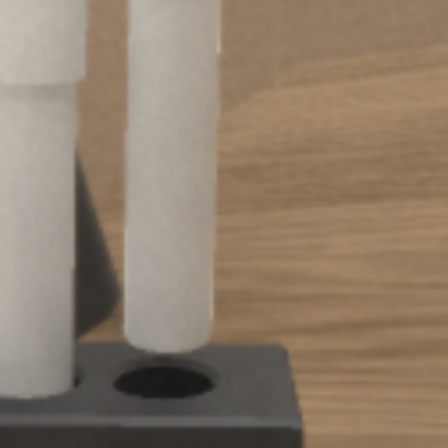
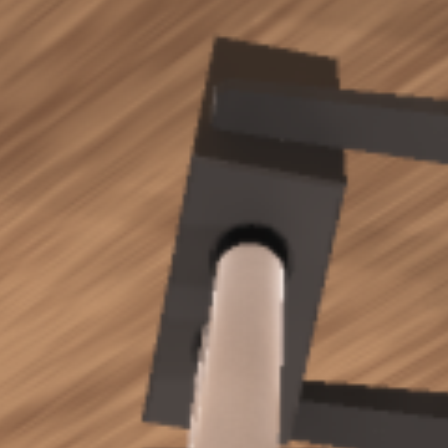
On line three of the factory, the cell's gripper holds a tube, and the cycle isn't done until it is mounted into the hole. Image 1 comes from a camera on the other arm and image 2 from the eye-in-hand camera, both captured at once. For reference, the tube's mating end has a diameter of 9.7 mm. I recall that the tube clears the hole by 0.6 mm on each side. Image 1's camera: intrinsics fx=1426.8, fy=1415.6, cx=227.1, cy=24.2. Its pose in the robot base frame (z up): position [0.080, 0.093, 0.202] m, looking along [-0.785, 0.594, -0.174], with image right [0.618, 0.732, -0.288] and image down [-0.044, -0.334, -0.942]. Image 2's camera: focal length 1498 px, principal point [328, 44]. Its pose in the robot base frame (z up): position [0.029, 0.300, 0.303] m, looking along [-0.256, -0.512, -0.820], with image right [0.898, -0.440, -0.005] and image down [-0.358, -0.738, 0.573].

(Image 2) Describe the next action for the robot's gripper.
It's lined up and straight, so slide it straight in.
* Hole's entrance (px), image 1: [163, 377]
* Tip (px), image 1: [167, 338]
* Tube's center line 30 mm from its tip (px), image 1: [173, 70]
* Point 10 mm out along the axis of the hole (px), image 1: [165, 290]
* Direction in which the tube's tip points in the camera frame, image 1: [-0.03, 0.99, 0.13]
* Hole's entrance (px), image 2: [251, 261]
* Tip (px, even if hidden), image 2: [250, 271]
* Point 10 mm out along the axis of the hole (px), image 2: [248, 291]
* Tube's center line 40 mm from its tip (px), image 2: [238, 415]
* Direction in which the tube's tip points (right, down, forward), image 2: [-0.02, -0.28, 0.96]
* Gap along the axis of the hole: 4.4 mm
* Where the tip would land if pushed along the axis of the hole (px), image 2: [251, 259]
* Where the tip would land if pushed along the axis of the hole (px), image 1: [166, 377]
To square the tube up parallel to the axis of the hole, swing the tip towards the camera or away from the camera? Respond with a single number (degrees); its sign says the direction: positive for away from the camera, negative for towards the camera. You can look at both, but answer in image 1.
0
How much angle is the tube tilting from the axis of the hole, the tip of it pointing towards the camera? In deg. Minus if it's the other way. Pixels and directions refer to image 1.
0
